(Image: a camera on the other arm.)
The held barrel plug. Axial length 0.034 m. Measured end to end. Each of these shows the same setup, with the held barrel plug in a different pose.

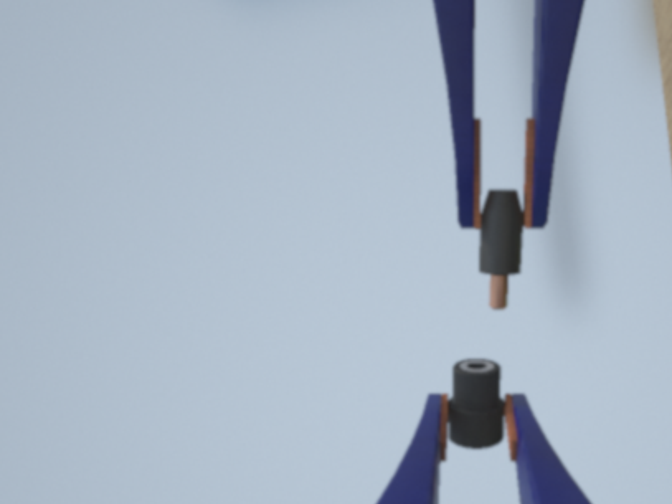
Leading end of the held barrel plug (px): (498, 308)
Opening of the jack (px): (476, 365)
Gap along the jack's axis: 17.9 mm

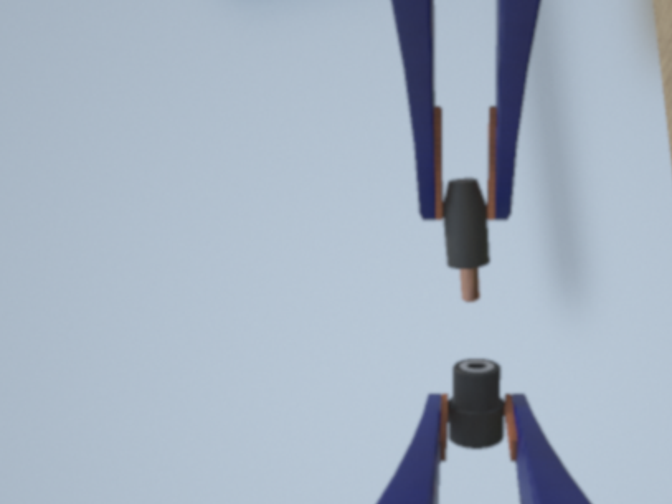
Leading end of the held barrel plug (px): (471, 300)
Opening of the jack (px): (476, 365)
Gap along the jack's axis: 20.9 mm

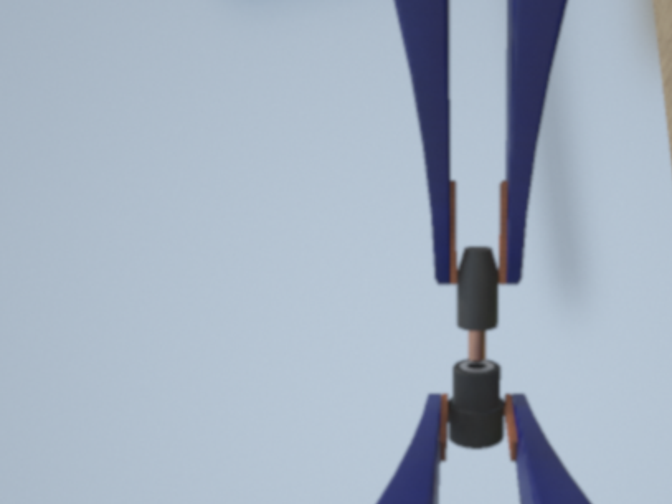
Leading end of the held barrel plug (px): (477, 360)
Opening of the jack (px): (476, 365)
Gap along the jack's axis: 1.9 mm

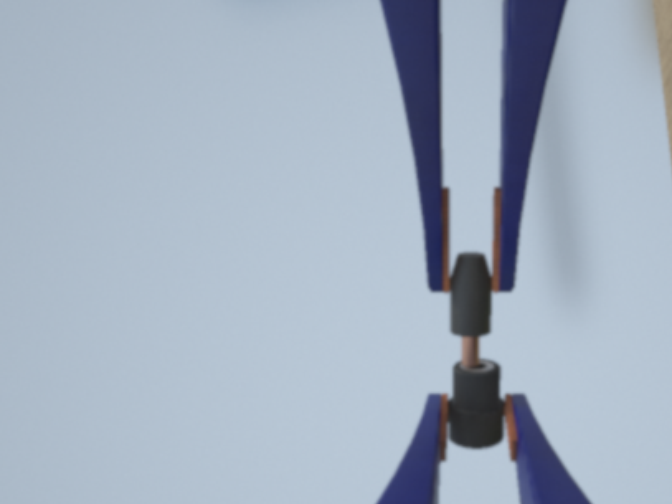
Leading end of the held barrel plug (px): (470, 365)
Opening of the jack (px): (476, 365)
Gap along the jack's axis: 0.2 mm
